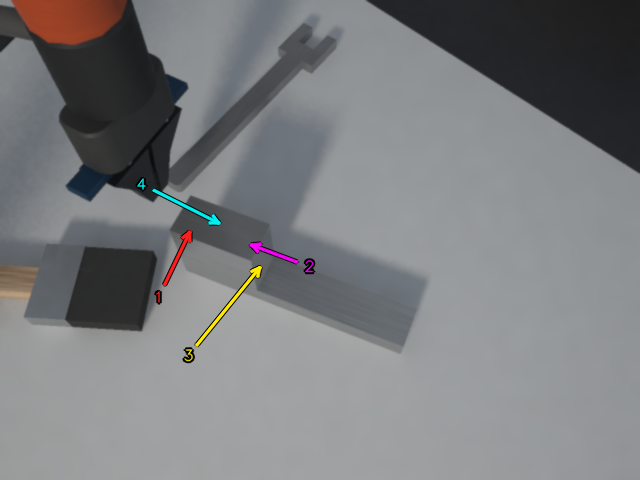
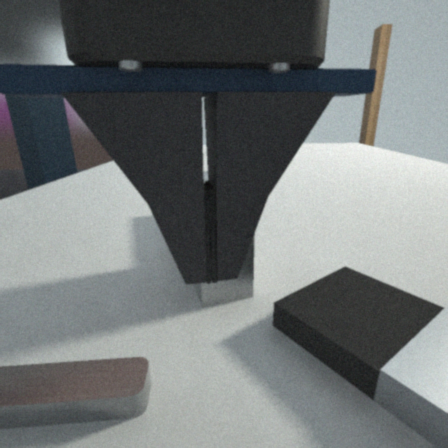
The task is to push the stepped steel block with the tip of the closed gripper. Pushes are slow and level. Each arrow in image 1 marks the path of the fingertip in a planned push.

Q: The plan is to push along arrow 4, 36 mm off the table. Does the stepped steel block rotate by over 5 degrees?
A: No
